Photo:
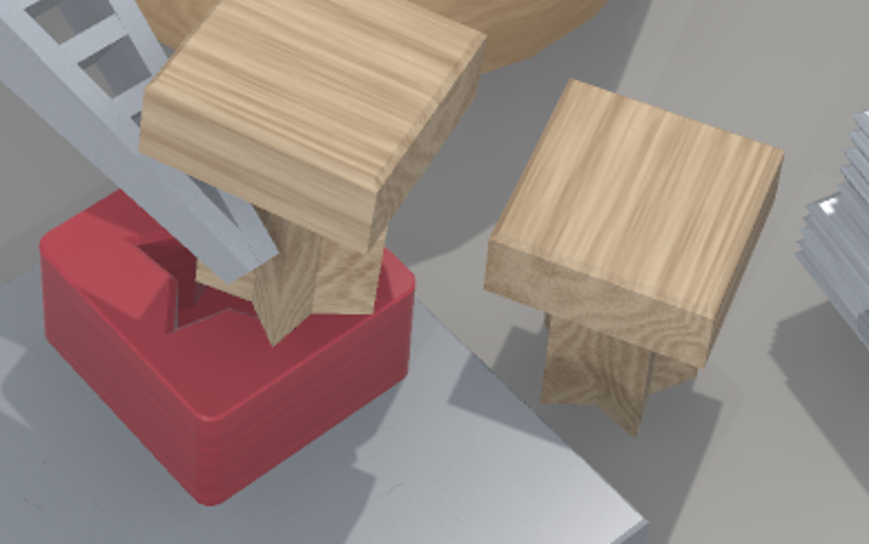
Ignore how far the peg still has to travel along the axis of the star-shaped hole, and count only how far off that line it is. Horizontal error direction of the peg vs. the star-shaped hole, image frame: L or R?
R
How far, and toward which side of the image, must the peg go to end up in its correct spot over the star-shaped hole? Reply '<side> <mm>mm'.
left 8.4mm
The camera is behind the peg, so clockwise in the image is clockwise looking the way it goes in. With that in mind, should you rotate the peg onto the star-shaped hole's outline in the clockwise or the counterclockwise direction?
Rotate it in the clockwise direction.
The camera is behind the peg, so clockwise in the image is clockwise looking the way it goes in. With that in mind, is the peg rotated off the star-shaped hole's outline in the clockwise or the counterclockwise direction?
It's rotated off in the counterclockwise direction.
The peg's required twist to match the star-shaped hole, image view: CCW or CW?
CW
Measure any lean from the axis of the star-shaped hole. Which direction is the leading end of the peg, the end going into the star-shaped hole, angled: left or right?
left
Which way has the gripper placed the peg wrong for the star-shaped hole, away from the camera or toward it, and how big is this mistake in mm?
Toward the camera, 4.2 mm.
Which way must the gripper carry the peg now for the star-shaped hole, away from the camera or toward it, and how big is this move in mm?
Away from the camera, 4.2 mm.
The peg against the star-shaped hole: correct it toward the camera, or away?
away
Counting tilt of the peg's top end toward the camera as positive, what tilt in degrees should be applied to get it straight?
4°
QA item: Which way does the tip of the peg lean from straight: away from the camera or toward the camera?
The tip leans 4° toward the camera.
